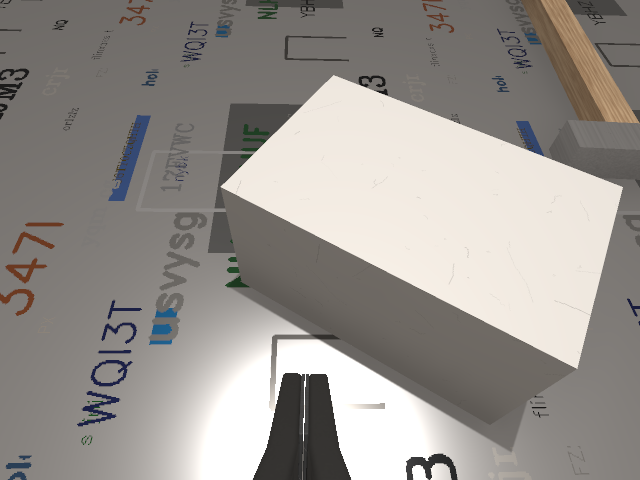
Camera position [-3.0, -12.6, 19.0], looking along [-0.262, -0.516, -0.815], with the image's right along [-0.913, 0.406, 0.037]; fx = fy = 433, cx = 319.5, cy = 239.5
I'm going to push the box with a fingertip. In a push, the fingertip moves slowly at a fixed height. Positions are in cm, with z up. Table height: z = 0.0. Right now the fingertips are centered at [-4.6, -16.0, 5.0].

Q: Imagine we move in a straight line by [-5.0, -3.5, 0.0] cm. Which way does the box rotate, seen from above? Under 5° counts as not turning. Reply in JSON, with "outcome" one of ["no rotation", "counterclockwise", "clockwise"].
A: {"outcome": "no rotation"}
